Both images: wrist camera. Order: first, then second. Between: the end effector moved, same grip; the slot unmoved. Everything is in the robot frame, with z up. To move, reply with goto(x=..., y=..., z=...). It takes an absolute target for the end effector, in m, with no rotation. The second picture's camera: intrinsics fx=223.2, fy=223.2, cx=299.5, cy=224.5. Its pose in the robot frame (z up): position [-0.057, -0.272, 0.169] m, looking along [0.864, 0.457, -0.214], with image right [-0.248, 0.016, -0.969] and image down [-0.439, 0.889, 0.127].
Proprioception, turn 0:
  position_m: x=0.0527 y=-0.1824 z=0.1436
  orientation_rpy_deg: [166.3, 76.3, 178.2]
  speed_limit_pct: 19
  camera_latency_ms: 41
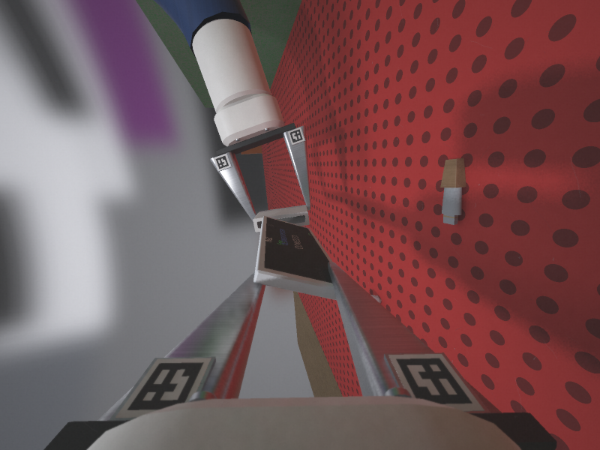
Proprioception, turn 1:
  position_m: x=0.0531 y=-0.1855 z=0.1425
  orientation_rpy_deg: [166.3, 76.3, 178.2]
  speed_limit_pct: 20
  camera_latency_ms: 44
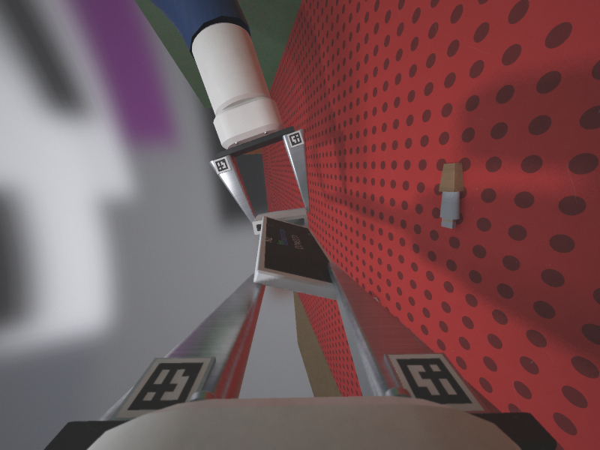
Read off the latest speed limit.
20%
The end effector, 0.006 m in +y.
goto(x=0.0531, y=-0.1795, z=0.1425)
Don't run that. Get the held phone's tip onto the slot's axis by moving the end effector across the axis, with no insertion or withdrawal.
goto(x=0.0546, y=-0.1850, z=0.1490)
